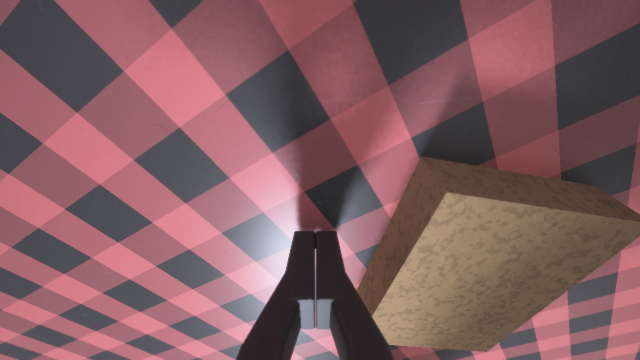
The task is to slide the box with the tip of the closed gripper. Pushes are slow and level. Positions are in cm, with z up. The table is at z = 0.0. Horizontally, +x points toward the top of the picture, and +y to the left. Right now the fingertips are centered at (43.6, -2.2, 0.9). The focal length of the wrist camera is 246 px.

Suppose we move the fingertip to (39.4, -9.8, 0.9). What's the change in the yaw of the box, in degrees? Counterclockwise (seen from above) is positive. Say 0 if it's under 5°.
30

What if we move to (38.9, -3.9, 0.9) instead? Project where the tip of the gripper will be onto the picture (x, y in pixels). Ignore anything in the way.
(344, 298)
